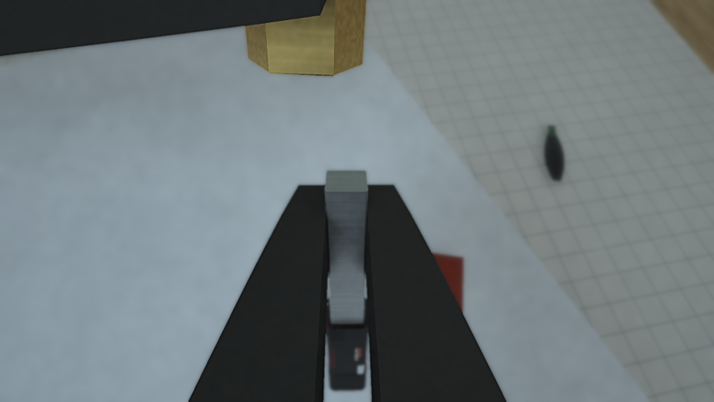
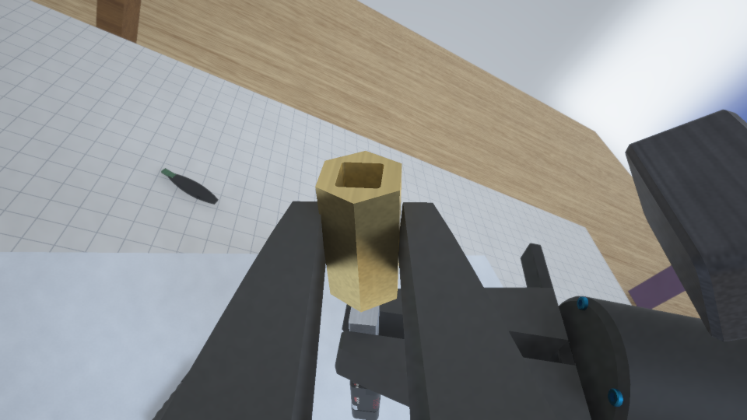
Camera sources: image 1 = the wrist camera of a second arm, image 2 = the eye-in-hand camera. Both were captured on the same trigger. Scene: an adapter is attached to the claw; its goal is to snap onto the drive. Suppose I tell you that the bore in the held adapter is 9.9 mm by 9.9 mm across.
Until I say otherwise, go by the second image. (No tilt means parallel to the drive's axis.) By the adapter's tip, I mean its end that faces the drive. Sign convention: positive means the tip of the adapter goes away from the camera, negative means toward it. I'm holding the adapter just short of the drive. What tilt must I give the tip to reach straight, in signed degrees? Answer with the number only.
3
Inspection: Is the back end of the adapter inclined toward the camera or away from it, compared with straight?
The back end is inclined 3° away from the camera.
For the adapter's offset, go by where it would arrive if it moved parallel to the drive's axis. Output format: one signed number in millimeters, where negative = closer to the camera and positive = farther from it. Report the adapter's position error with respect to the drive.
-7.5
